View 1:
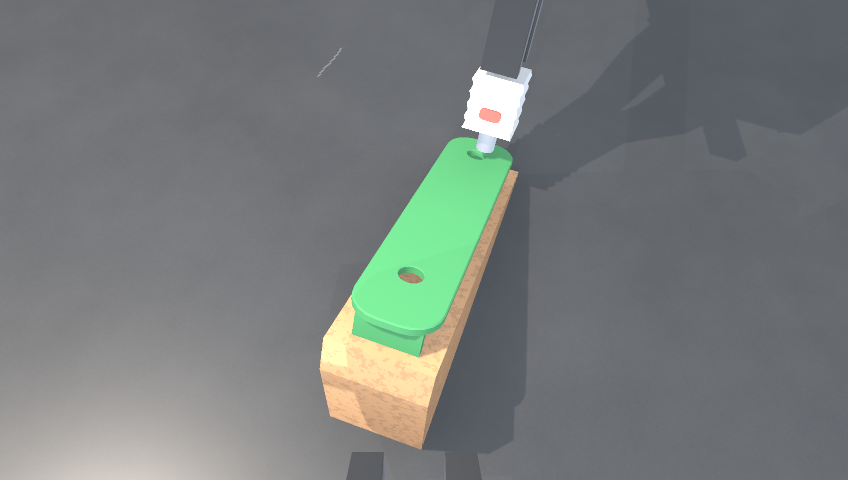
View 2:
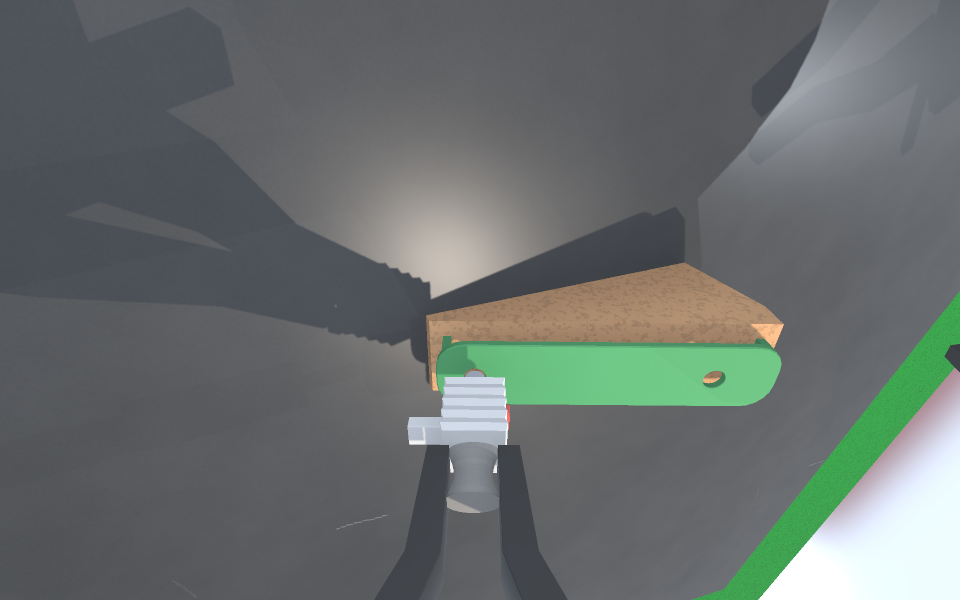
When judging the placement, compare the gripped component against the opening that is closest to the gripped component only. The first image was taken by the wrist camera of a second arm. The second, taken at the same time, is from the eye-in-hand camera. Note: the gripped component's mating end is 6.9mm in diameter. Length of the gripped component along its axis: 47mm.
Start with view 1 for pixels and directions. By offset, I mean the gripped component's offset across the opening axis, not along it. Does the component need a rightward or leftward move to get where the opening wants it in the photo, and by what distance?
Leftward, 2 mm
